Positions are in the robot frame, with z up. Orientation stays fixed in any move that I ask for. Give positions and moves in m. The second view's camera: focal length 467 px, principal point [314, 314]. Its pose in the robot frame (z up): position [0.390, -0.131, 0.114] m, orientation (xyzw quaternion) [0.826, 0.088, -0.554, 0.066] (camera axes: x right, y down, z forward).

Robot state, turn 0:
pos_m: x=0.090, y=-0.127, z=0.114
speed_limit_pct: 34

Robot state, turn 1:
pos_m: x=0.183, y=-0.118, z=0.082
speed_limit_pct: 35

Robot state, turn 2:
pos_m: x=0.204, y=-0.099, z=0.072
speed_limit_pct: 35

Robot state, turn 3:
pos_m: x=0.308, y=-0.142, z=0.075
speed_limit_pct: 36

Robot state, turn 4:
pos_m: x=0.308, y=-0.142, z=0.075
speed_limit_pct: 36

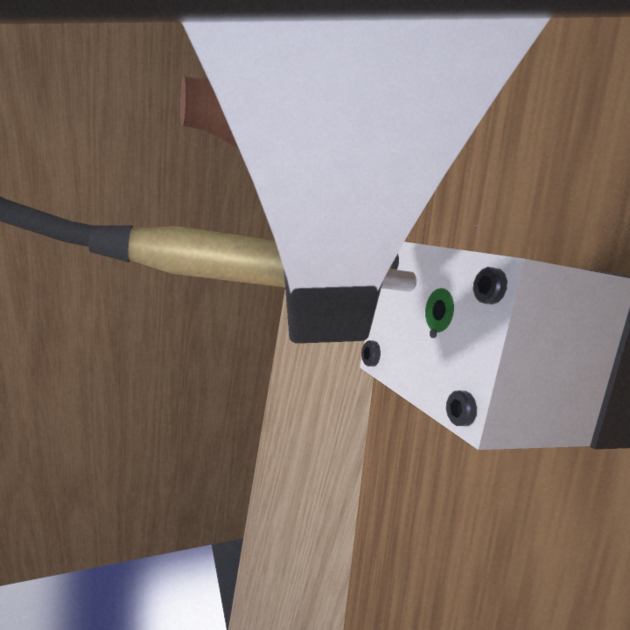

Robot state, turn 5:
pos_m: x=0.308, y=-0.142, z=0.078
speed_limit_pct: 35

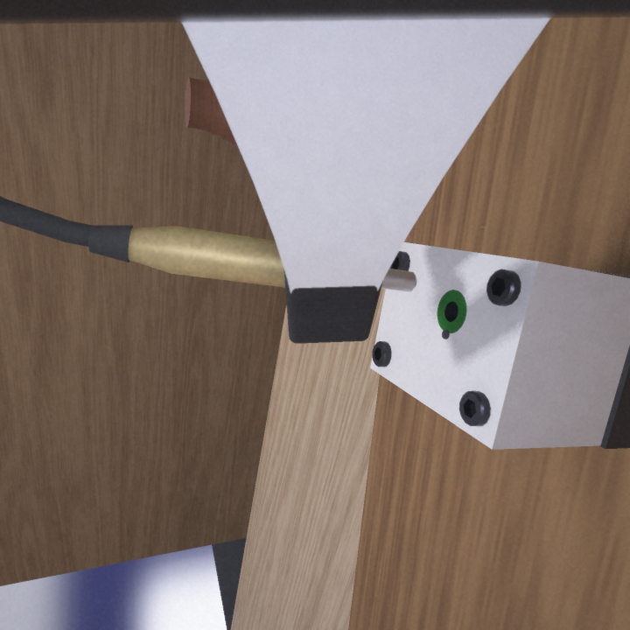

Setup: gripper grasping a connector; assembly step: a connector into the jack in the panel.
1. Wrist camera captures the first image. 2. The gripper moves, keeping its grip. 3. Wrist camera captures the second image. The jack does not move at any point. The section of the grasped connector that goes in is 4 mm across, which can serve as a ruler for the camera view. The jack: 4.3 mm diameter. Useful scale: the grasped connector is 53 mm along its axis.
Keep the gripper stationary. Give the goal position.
x=0.308, y=-0.142, z=0.078
